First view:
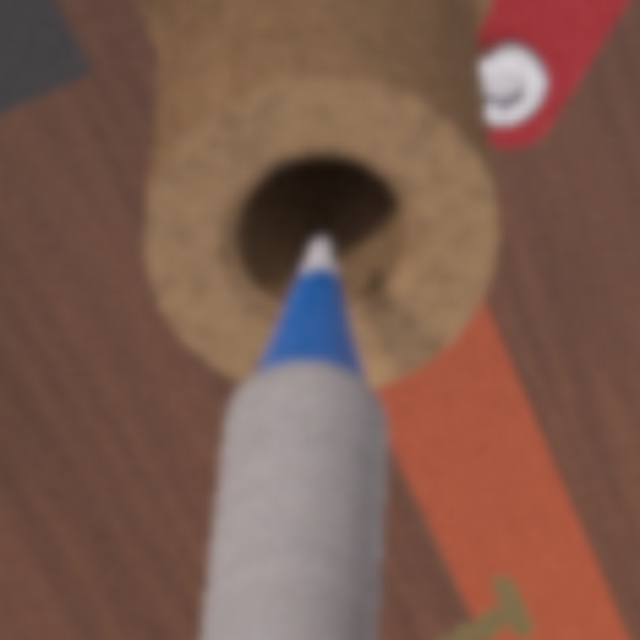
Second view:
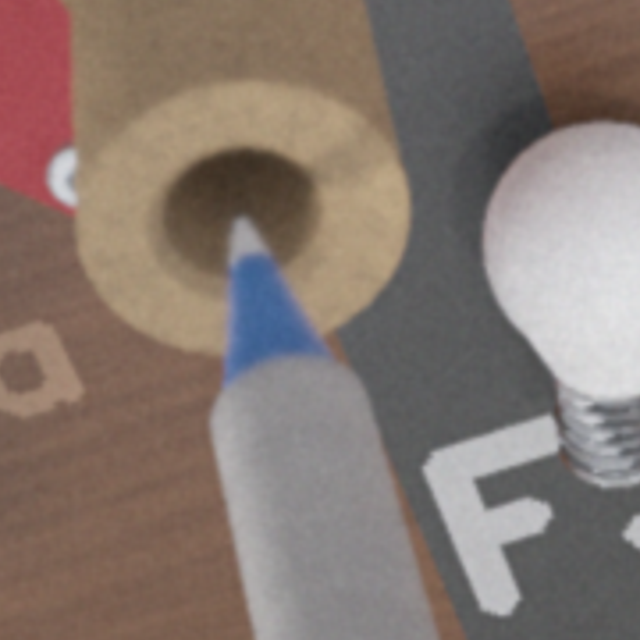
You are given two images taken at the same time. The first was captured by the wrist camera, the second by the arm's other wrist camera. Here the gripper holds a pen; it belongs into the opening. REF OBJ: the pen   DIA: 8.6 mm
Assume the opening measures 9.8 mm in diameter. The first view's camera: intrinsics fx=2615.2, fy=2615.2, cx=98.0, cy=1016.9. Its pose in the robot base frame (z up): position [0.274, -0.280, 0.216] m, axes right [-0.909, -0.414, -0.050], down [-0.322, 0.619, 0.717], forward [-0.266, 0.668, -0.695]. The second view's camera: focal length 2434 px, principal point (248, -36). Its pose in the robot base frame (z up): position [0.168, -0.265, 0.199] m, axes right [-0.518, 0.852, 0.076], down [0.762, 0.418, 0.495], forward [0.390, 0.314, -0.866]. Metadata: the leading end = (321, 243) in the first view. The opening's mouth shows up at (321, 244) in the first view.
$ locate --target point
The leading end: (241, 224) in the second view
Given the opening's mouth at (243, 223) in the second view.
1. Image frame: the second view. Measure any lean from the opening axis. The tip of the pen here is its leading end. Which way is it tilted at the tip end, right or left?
left

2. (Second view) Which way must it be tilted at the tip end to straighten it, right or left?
right

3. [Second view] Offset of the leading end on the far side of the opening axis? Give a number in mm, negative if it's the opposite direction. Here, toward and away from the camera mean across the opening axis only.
0.0

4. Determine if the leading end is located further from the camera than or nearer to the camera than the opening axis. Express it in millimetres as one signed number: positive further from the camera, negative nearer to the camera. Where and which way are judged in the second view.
0.0

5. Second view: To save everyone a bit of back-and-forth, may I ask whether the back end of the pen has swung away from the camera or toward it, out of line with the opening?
Away

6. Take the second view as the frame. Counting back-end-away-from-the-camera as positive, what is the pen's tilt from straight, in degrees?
4 degrees
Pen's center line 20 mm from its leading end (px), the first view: (302, 471)
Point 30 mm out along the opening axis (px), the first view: (326, 558)
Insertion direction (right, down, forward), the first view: [0.05, -0.72, 0.70]
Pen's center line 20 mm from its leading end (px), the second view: (301, 462)
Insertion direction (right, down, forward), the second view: [-0.08, -0.49, 0.87]
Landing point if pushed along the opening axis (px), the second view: (241, 222)
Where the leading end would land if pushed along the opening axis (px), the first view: (321, 241)

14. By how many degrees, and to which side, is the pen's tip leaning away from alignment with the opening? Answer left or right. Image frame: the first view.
3 degrees, right

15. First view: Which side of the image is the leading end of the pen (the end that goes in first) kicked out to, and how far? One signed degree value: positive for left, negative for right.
-3°
